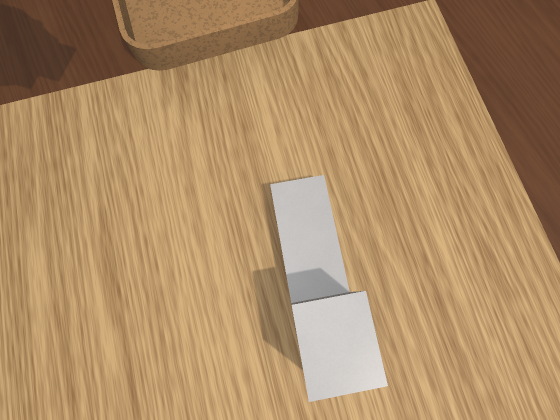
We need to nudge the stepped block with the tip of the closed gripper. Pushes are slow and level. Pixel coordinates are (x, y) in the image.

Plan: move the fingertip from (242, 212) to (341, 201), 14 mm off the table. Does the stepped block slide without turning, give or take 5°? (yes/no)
no
